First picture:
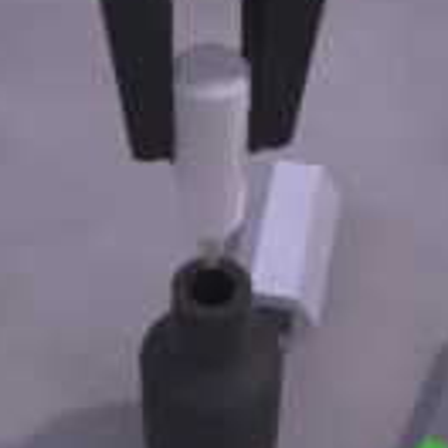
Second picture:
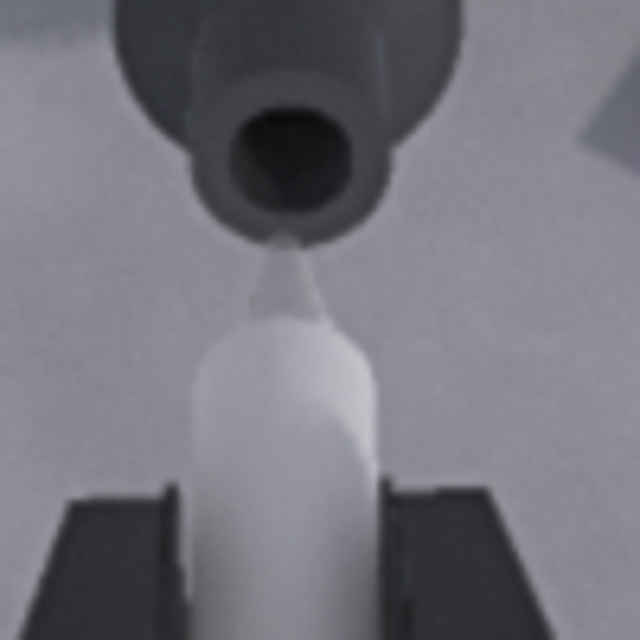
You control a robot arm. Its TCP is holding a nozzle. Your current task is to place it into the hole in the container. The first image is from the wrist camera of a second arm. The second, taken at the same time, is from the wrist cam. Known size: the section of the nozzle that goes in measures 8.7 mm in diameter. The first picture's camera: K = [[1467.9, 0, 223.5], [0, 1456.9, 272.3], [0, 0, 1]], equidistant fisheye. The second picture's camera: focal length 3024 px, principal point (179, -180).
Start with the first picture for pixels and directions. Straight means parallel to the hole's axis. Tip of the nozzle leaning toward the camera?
No

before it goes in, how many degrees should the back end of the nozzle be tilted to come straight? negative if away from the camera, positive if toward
-5.6°

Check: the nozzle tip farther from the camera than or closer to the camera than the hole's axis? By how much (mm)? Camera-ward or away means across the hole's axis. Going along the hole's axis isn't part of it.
Closer, 2.0 mm

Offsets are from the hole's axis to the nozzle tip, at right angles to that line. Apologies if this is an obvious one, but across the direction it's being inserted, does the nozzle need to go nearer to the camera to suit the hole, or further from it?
further
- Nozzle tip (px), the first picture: (210, 264)
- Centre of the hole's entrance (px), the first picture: (211, 287)
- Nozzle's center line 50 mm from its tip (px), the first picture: (210, 86)
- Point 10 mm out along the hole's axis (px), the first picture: (211, 253)
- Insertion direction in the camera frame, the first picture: [-0.01, 0.64, 0.77]
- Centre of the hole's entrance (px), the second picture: (291, 160)
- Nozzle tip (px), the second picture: (285, 243)
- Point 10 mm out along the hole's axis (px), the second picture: (292, 227)
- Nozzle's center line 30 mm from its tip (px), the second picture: (284, 519)
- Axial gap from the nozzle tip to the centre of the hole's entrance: 9.0 mm
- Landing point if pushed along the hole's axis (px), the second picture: (283, 182)
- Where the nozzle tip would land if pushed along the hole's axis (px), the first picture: (210, 295)

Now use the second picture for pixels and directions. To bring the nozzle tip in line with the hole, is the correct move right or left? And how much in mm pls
Right, 0.6 mm

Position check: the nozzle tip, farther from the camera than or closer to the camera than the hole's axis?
Farther
